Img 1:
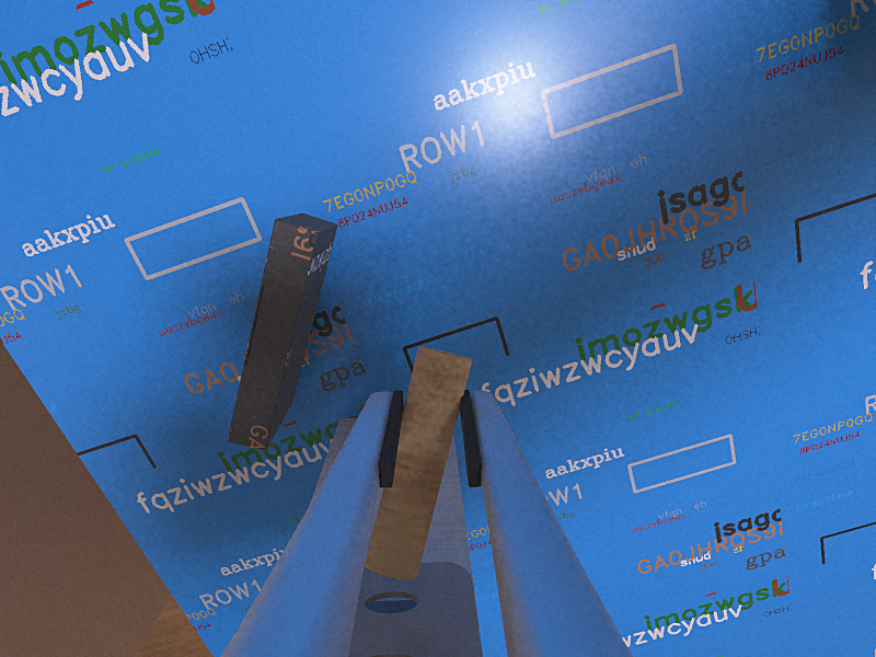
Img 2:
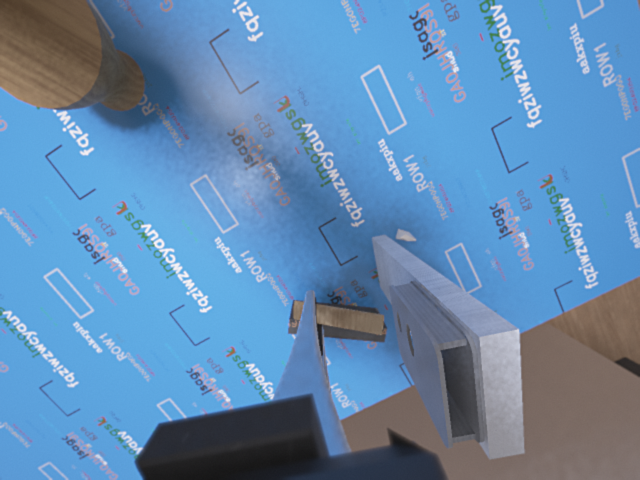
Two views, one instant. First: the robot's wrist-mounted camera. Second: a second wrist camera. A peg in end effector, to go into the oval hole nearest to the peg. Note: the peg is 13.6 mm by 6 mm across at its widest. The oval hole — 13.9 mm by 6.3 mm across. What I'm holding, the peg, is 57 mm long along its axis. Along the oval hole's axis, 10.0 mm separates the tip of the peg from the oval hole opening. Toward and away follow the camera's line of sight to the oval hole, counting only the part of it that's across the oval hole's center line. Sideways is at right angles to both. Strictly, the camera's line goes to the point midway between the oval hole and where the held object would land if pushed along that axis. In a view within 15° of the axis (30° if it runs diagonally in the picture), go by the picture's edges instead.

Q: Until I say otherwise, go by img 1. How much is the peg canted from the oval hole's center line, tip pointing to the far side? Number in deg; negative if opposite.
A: -12.7
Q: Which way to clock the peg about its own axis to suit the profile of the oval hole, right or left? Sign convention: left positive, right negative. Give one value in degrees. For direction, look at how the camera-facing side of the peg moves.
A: -1.7
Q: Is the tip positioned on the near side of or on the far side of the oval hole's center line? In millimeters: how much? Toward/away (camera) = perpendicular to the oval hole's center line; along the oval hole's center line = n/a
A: Far side, 0.1 mm
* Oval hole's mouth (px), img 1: (391, 602)
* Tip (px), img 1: (390, 571)
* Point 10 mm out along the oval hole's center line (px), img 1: (390, 571)
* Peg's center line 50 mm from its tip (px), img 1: (439, 378)
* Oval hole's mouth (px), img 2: (399, 322)
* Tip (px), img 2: (382, 325)
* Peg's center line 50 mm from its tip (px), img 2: (304, 311)
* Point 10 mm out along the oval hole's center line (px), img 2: (382, 325)
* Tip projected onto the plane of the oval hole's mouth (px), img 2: (399, 321)
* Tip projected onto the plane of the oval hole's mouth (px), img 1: (392, 602)
